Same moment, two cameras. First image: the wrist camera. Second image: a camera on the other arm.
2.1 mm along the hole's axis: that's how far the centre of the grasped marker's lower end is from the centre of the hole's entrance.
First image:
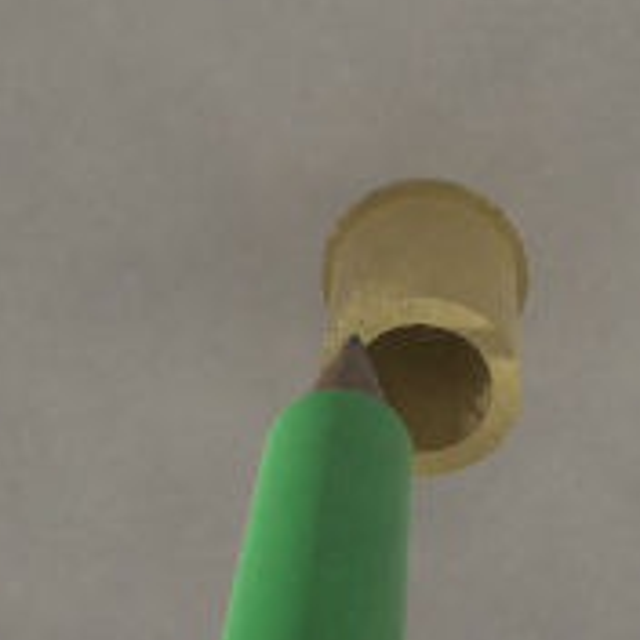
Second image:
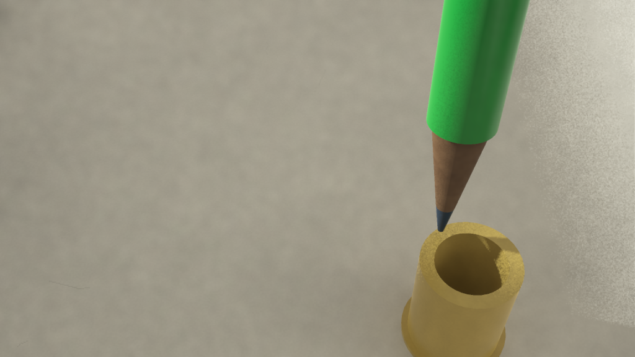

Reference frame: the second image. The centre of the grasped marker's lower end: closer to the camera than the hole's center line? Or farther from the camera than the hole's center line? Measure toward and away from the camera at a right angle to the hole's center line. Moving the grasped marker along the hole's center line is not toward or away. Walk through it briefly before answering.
The second image: leading end at x=440, y=229, hole at x=471, y=263
The first image: leading end at x=355, y=339, hole at x=420, y=389
Let g be the gap along the axis, d the offset away from the second image's camera, and s the offset to the right in the second image
s ≈ -10.4 mm
In the second image it looks 6.5 mm out along the axis: 0.58 g + 0.81 d + 0.04 s = 6.5
In the first image it looks -6.4 mm out along the axis: 0.48 g - 0.87 d + 0.13 s = -6.4
Solving: g = 2.2 mm, d = 7.0 mm
So: farther
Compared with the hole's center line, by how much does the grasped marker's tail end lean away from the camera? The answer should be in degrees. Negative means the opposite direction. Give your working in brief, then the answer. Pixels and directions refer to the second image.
If it were straight, the grasped marker would be seen about 38° from end-on
It's seen about 44° from end-on
Its tail end leans 44 - 38 = 6° farther from the camera, so its leading end points closer to the camera
So: 6
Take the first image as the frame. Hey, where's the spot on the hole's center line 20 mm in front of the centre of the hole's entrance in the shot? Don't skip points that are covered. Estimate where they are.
x=417, y=463
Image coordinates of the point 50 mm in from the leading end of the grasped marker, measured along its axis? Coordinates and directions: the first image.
x=333, y=499
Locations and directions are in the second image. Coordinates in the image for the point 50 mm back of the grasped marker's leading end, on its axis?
x=470, y=82
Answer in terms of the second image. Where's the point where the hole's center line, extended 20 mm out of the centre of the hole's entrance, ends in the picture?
x=484, y=218
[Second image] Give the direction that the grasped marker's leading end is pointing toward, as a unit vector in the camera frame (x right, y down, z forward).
[-0.01, 0.74, 0.68]
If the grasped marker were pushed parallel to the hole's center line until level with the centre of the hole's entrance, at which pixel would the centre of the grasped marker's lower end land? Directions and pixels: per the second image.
x=439, y=234
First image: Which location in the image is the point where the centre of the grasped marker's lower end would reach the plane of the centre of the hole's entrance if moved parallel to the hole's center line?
x=355, y=332
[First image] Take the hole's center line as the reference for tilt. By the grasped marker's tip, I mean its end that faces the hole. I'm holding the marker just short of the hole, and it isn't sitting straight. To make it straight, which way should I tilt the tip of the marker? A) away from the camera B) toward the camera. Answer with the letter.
B
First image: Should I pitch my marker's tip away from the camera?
No.
